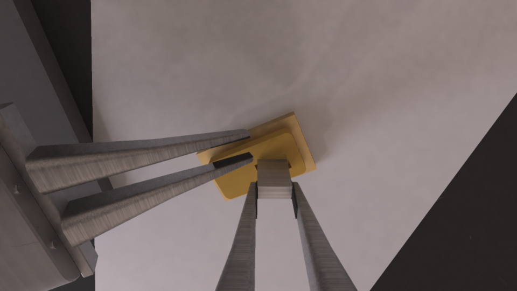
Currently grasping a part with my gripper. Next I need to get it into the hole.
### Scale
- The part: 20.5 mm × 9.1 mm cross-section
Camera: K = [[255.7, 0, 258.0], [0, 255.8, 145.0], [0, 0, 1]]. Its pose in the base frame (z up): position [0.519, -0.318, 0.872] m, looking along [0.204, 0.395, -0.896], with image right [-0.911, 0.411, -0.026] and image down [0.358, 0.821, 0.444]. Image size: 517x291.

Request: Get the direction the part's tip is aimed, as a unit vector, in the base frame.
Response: [0.03, 0.01, -1.00]
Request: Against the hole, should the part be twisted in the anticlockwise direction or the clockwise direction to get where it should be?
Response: anticlockwise
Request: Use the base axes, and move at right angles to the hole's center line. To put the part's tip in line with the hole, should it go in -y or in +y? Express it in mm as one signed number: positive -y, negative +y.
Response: -2.2
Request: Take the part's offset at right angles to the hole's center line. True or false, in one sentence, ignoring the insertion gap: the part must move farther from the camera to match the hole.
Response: True, it must move farther from the camera.
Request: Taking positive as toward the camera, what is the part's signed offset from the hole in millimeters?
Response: +2.0 mm
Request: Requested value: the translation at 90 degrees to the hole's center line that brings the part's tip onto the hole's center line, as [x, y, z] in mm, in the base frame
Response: [0.1, 2.2, 0.0]
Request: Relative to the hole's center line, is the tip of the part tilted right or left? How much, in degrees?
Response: left, 2°
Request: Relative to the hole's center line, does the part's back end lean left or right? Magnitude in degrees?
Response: right, 2°
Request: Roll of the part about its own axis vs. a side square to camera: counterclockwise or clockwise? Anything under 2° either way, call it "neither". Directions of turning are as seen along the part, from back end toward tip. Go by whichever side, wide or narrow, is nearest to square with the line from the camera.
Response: clockwise
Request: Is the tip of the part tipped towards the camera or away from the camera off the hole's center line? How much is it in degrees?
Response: away, 1°
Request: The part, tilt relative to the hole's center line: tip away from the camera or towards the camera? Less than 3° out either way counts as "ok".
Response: ok
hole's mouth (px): (273, 166)
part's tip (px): (272, 164)
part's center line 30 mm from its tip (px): (274, 188)
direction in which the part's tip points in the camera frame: [0.00, -0.42, 0.91]
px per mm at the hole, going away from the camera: 1.2
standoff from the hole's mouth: 0.5 mm
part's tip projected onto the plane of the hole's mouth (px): (271, 164)
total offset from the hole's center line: 2.2 mm
